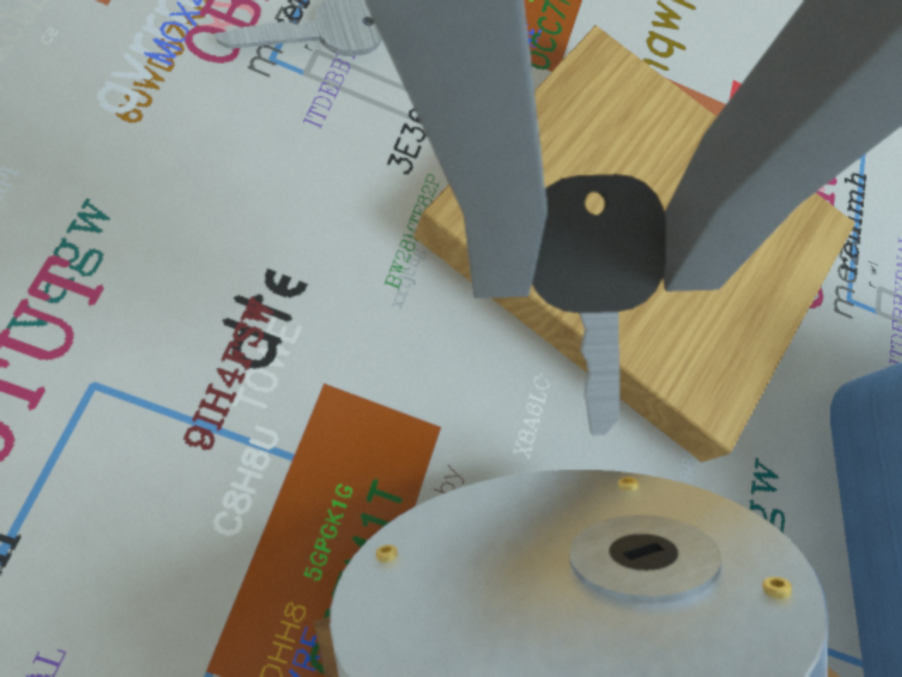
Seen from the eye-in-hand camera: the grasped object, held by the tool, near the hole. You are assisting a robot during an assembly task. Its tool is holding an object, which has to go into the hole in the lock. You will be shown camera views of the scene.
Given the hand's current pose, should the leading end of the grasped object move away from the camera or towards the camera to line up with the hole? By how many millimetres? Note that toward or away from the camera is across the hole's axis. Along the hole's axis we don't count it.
7.3 mm away

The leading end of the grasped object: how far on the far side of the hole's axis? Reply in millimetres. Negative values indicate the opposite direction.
-7.3
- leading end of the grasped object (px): x=597, y=433
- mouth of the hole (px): x=643, y=551
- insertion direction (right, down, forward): [0.12, 0.96, 0.25]
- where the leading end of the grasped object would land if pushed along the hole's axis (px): x=607, y=572
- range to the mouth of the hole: 15.3 cm

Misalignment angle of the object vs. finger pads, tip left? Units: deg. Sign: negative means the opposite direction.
0
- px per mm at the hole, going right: 5.2

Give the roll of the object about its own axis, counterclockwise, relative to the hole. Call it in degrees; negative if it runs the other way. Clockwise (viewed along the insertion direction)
-18
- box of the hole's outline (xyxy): [621, 542, 665, 561]

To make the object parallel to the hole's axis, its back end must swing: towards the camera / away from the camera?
towards

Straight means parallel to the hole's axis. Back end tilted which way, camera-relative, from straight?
Away from the camera.
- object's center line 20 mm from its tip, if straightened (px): x=590, y=327
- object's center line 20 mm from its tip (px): x=596, y=324
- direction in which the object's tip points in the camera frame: [0.03, 0.99, 0.11]
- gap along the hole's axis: 28.7 mm

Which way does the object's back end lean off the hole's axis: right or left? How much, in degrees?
3° right

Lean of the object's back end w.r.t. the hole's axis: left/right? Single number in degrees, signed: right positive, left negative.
3
